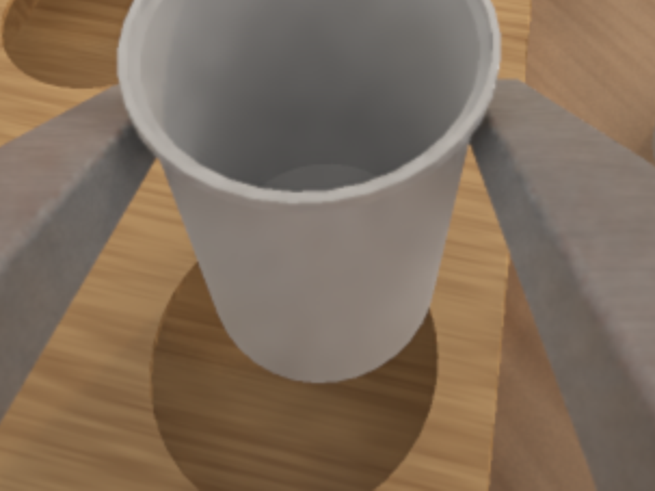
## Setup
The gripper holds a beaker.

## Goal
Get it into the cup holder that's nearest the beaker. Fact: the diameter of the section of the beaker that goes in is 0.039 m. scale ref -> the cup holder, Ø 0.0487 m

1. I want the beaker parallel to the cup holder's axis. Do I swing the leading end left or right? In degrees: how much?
0 degrees
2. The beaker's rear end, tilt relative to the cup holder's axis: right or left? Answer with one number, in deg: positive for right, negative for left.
0
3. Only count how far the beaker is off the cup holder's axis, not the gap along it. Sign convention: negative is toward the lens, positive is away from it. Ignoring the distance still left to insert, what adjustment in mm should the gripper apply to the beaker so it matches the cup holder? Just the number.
-10.2
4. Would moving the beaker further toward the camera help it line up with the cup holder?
Yes
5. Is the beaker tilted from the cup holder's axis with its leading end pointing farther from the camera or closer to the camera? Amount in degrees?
0 degrees
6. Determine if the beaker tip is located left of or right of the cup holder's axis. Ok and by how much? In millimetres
6.2 mm right
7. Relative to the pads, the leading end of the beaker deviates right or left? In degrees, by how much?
0 degrees
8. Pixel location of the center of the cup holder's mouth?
(295, 348)
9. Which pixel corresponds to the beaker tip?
(324, 261)
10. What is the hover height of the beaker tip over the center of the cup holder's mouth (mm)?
8.3
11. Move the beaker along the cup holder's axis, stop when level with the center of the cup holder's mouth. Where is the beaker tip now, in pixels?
(325, 284)
